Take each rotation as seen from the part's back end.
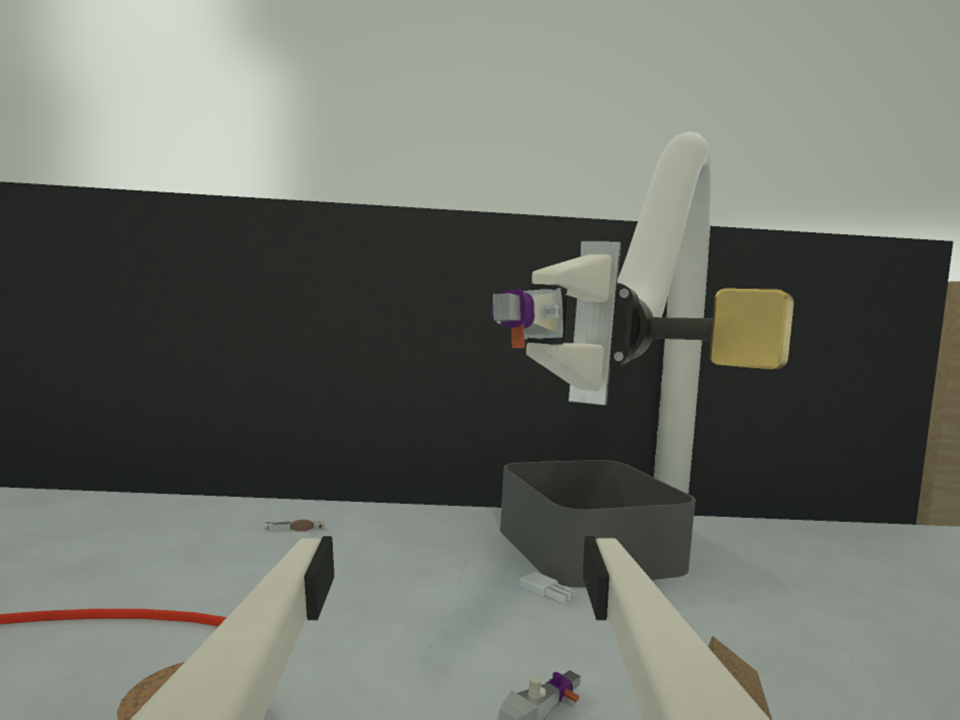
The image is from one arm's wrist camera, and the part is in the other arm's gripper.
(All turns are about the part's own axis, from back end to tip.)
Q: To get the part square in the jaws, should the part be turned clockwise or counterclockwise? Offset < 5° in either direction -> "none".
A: counterclockwise

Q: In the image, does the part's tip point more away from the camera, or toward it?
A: toward
